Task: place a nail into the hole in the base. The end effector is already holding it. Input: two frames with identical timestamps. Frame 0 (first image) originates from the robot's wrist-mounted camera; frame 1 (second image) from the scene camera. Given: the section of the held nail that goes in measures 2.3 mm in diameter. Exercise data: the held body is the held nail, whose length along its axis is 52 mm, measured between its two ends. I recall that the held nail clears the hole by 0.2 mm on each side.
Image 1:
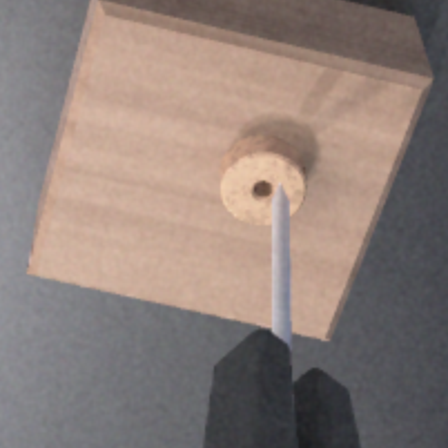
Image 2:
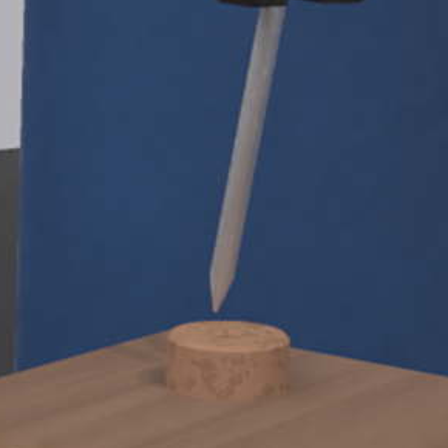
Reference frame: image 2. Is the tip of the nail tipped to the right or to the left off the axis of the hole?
Left

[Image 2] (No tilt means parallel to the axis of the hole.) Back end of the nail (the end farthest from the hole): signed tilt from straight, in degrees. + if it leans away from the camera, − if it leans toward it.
-6°

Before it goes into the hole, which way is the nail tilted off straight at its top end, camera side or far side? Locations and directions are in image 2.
Camera side

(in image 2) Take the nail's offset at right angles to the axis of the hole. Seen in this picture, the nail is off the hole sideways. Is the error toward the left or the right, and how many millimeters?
Toward the left, 1 mm

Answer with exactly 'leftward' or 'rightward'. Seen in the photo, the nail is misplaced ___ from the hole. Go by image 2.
leftward

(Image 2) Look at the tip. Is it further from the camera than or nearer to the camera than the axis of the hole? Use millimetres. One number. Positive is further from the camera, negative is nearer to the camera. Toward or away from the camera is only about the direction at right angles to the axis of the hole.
3
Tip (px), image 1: x=280, y=183
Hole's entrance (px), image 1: x=263, y=190
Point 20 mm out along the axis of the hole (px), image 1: x=271, y=277
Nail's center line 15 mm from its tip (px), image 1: x=281, y=263
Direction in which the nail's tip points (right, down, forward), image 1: [0.09, -0.63, 0.78]
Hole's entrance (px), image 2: x=228, y=333
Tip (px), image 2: x=215, y=311
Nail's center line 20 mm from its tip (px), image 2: x=252, y=114
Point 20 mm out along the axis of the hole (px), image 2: x=234, y=127
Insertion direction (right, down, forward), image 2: [-0.03, 1.00, 0.02]
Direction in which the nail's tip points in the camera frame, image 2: [-0.18, 0.98, 0.13]
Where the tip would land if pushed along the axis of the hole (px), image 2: x=214, y=326
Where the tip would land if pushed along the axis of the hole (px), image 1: x=279, y=177

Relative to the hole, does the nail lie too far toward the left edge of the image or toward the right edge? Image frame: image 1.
It lies too far toward the right edge.
